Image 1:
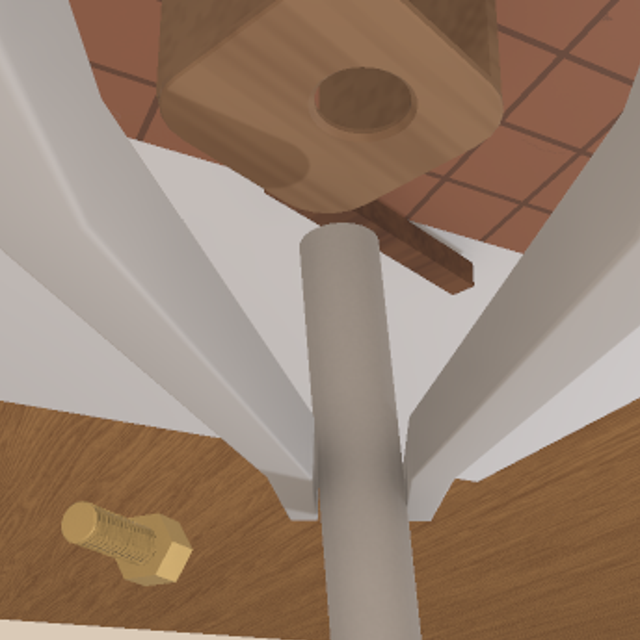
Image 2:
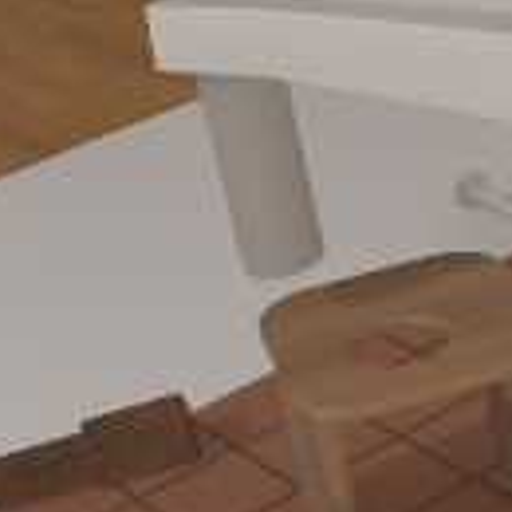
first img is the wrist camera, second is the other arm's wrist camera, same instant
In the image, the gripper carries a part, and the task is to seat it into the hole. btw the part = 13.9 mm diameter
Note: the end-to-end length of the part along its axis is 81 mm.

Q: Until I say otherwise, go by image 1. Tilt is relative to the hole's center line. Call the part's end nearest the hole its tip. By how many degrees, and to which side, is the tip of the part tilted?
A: 4° to the left
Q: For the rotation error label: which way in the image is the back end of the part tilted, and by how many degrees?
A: Right, 4°
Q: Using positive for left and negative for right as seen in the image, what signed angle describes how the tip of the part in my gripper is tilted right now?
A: 4°
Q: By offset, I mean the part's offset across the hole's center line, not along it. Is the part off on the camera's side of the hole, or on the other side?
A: the other side
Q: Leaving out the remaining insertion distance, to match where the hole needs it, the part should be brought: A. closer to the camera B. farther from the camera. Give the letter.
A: A
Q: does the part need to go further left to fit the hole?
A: no
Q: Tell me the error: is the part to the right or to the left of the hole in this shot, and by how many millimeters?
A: To the left, 4.2 millimeters
